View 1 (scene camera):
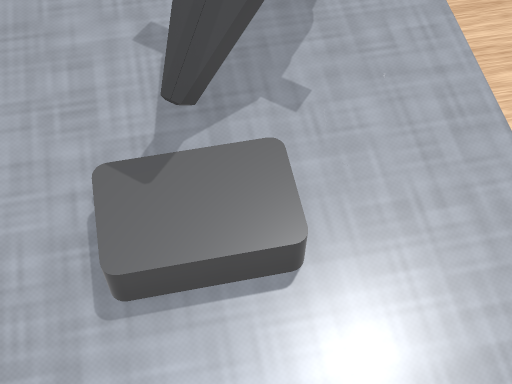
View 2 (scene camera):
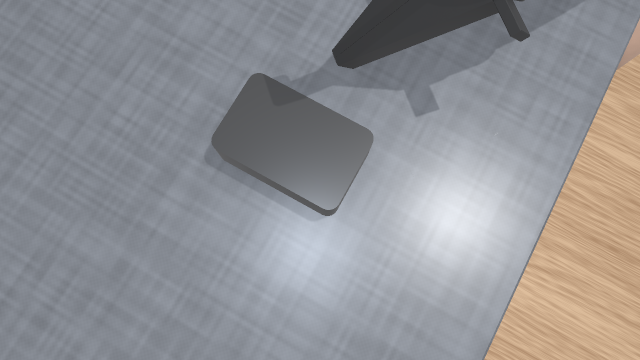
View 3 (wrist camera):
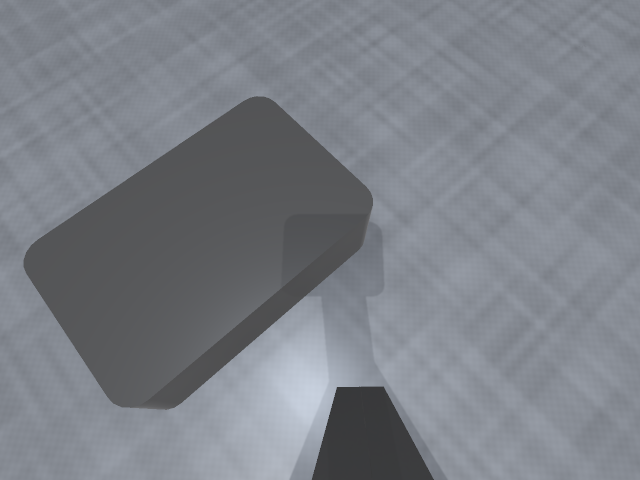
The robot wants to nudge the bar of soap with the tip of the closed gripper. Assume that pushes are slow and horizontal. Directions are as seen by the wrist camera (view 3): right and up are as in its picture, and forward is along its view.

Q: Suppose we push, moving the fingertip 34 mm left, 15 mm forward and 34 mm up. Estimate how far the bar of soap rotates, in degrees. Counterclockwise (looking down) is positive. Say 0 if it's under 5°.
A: 0
